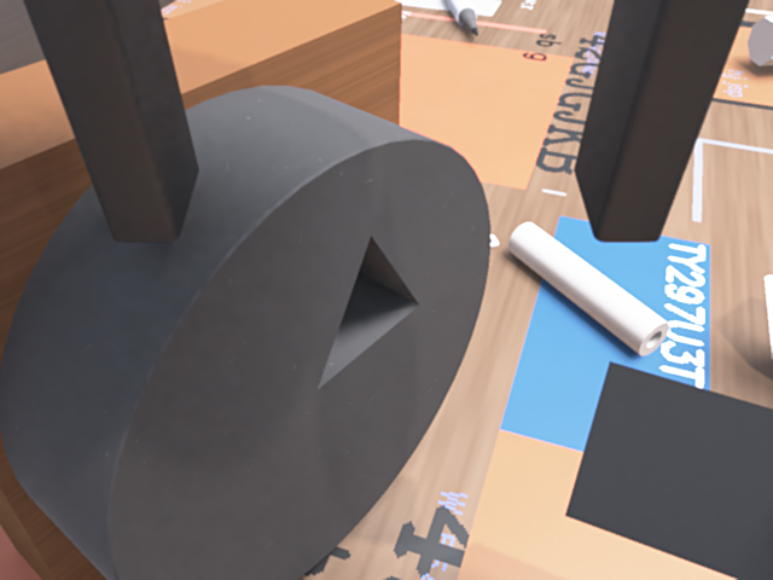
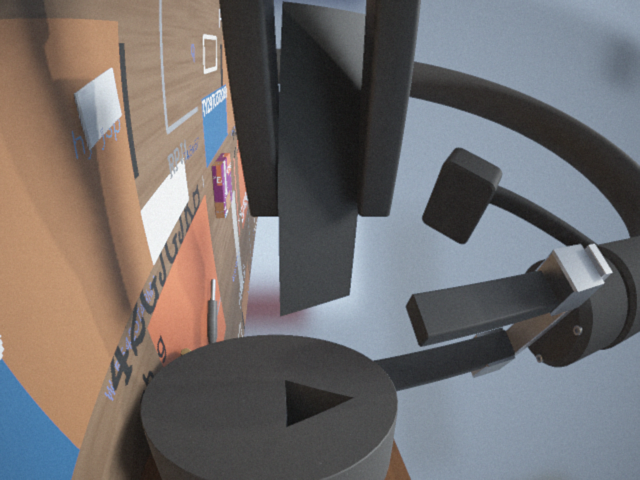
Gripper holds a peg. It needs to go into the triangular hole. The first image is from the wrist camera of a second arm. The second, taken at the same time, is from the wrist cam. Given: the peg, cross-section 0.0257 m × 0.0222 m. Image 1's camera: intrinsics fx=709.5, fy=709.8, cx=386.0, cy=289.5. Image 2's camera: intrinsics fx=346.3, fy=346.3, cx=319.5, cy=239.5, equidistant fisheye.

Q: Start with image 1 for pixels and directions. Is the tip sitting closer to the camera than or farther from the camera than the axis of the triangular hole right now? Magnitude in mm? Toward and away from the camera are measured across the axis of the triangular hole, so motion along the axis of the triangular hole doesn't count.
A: 2 mm farther

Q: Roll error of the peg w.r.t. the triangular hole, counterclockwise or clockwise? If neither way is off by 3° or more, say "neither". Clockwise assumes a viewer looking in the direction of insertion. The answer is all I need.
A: clockwise

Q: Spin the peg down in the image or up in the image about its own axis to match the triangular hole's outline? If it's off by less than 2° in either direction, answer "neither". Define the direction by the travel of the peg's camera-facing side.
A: down

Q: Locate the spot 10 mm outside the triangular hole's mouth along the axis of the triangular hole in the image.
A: (411, 334)

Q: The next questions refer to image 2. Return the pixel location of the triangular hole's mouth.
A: (308, 400)

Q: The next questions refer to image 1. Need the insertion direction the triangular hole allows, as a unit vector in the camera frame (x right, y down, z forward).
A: [-0.77, -0.42, 0.48]

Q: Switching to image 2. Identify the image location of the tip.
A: (305, 293)

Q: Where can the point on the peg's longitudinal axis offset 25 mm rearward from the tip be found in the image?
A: (307, 225)

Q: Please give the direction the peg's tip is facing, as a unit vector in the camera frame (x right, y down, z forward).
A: [-0.04, 0.90, 0.44]

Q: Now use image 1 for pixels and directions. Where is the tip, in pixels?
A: (590, 429)

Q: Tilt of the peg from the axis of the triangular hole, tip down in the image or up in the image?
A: down

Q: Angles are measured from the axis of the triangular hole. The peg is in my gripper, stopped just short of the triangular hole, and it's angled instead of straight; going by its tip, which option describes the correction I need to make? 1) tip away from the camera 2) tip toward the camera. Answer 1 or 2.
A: 1

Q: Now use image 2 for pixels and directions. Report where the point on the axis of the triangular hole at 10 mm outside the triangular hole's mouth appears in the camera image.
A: (308, 380)

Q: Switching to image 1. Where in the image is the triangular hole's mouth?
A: (371, 311)

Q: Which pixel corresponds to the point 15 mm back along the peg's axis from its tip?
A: (684, 460)

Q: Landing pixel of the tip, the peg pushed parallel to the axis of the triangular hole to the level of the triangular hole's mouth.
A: (377, 308)

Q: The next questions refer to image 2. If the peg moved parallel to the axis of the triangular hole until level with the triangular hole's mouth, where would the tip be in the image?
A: (307, 403)

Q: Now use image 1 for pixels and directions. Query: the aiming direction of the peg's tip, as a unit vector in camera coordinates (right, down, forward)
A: [-0.91, -0.26, 0.32]

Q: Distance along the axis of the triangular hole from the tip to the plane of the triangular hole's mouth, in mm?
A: 46 mm
